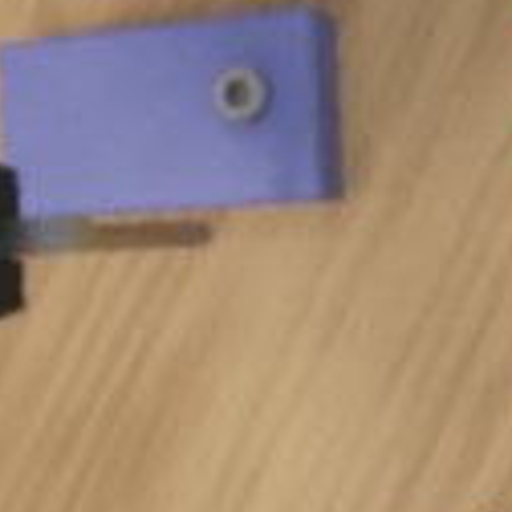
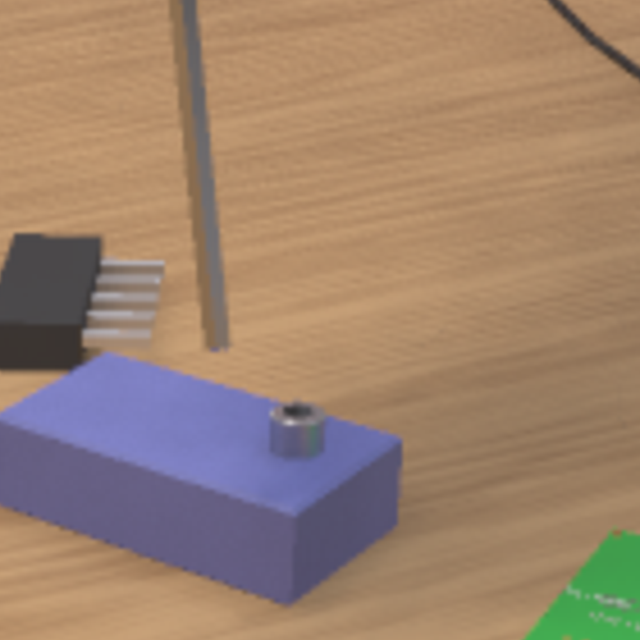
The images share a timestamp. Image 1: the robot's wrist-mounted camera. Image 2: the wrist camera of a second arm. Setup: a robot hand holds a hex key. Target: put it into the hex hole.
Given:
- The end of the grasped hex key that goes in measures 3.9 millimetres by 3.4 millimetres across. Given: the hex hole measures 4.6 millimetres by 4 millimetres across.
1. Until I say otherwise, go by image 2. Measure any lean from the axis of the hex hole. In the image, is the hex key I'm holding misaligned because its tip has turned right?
Yes
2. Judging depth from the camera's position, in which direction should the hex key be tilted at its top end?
Toward the camera's position
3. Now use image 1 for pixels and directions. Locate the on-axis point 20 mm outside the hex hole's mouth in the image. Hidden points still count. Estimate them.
(190, 82)
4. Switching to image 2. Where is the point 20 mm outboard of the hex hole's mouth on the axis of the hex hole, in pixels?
(304, 279)
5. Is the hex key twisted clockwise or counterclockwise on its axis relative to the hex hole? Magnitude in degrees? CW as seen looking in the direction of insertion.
Hard to tell from this view: probably between 13.0 degrees clockwise and 24.0 degrees counterclockwise. I'd look again from closer, or from another side.
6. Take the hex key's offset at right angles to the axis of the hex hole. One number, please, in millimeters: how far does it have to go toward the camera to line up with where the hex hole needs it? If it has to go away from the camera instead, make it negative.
-16.8 mm
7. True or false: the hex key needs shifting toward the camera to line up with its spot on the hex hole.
False
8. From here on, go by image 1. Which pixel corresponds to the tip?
(201, 233)
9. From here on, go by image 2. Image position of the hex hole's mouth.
(298, 411)
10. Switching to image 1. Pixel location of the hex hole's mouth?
(237, 93)
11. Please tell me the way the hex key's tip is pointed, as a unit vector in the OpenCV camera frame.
[0.54, -0.05, 0.84]
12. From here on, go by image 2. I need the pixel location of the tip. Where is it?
(217, 347)
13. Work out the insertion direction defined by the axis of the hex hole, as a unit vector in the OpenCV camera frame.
[0.04, 0.85, 0.53]
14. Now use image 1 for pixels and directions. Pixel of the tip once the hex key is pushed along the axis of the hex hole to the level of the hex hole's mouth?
(240, 231)
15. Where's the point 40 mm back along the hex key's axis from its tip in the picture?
(30, 240)
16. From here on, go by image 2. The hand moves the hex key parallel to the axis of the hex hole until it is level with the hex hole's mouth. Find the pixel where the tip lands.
(214, 463)
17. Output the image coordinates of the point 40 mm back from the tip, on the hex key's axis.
(187, 42)
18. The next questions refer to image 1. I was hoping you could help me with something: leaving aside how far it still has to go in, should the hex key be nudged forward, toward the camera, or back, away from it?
back
